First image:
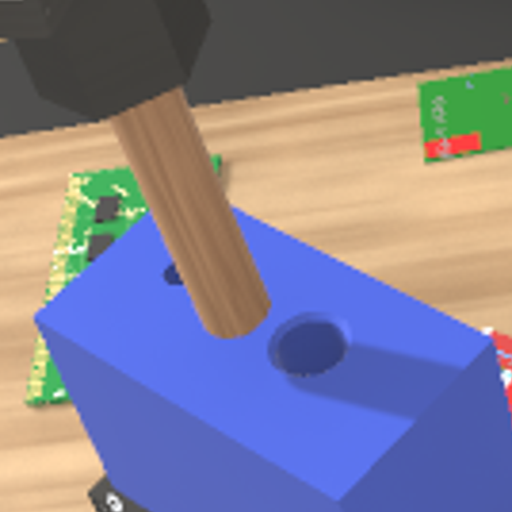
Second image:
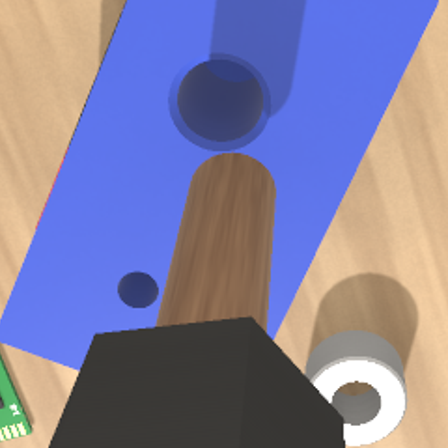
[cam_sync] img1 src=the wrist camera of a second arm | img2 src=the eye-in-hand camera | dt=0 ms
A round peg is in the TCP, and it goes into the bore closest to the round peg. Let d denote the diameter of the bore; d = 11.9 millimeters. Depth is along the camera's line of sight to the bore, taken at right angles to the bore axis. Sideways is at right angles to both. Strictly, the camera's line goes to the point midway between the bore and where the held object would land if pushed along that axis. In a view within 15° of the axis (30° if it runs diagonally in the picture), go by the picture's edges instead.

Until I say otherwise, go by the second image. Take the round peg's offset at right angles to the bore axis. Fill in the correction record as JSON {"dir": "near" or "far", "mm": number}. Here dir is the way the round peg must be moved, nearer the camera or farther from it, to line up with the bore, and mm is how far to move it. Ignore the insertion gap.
{"dir": "near", "mm": 9.0}
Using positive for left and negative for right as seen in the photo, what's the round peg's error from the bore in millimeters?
-4.4 mm
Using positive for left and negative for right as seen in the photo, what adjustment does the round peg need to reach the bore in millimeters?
+4.4 mm
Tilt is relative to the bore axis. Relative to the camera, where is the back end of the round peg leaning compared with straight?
Away from the camera
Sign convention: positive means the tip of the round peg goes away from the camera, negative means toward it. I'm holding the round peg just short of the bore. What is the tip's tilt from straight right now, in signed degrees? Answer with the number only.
-4
